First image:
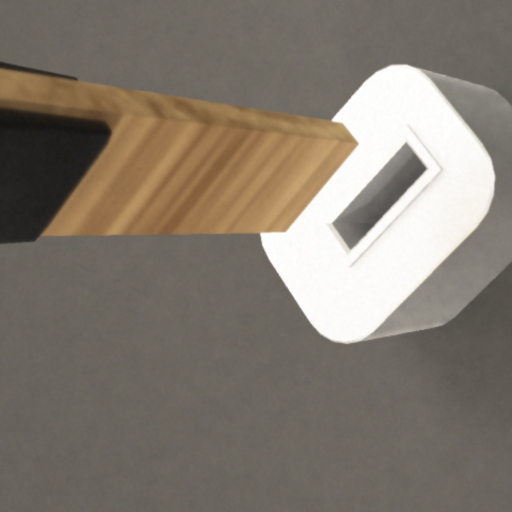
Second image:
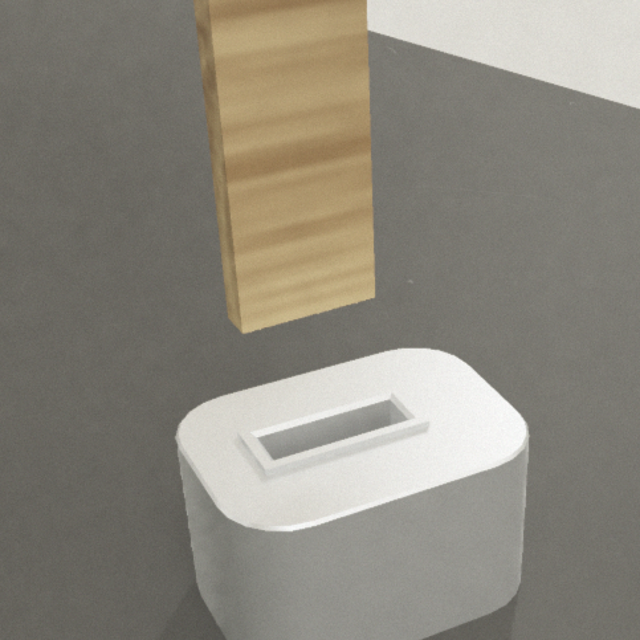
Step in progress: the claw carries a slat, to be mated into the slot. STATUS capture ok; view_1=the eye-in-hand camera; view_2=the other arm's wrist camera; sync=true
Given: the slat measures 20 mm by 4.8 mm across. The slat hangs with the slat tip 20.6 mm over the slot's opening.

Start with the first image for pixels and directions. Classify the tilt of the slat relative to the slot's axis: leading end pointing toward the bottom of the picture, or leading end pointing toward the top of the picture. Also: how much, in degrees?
0 degrees
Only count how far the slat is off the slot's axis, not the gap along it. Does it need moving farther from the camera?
Yes.
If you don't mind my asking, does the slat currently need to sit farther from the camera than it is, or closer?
farther
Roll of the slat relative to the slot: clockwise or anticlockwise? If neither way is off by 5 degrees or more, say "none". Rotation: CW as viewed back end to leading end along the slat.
none
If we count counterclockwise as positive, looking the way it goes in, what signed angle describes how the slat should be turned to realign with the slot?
-2°
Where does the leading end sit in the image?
(314, 178)
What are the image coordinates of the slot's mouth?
(375, 196)
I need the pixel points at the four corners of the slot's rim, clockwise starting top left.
(403, 141), (425, 168), (348, 250), (328, 222)
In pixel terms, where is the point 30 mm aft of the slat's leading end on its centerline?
(166, 168)
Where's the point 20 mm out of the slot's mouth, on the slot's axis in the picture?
(303, 193)
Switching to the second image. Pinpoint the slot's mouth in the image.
(333, 425)
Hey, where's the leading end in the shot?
(302, 308)
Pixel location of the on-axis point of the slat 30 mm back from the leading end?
(288, 93)
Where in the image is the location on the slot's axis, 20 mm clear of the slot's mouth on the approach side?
(327, 306)
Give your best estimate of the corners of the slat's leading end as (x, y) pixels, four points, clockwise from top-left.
(228, 319), (359, 284), (375, 298), (242, 334)
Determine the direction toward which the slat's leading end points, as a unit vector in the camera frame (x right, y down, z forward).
[-0.01, 0.80, 0.60]
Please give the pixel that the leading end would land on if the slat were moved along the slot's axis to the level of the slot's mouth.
(311, 431)
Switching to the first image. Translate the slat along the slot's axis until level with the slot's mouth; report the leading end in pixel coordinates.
(388, 183)
